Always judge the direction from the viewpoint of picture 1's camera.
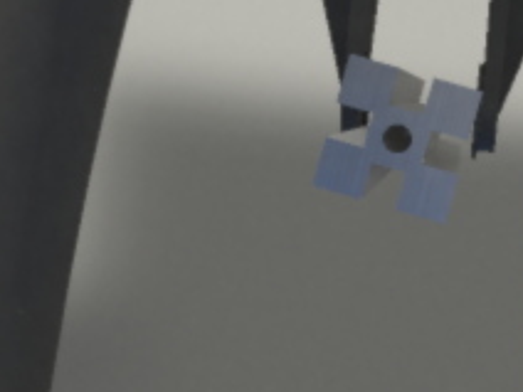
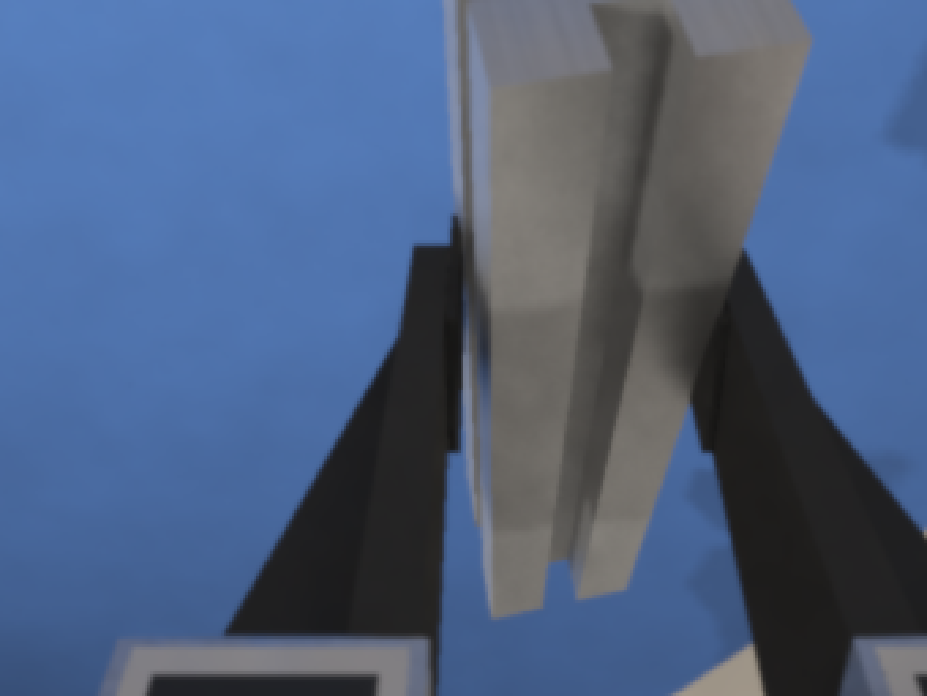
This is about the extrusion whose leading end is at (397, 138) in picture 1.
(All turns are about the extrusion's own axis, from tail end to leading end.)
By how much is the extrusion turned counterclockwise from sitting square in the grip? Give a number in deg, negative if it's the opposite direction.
-11
